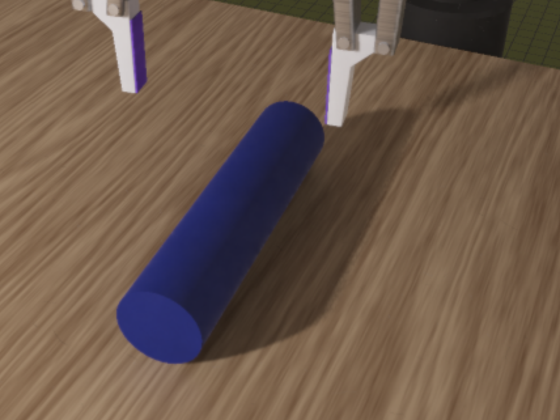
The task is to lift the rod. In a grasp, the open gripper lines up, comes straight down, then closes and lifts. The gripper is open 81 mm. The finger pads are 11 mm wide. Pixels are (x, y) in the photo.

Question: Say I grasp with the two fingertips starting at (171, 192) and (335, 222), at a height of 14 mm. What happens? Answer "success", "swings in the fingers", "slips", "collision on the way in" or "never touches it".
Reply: success
